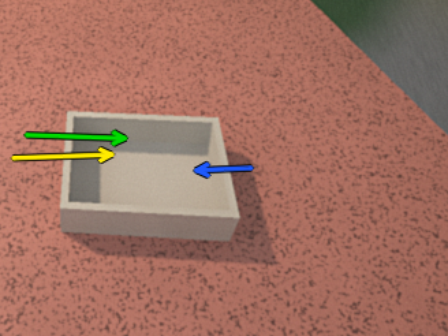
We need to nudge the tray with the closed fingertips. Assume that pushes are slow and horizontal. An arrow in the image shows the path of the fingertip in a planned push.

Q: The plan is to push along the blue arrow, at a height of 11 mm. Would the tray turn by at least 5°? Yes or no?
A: No
